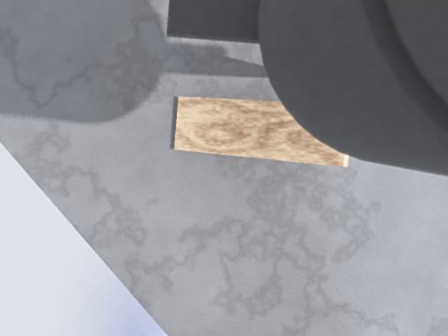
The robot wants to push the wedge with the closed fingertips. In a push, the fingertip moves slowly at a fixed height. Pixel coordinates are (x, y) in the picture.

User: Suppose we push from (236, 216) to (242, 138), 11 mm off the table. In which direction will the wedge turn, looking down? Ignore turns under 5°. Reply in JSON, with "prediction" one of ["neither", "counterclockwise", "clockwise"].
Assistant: {"prediction": "clockwise"}
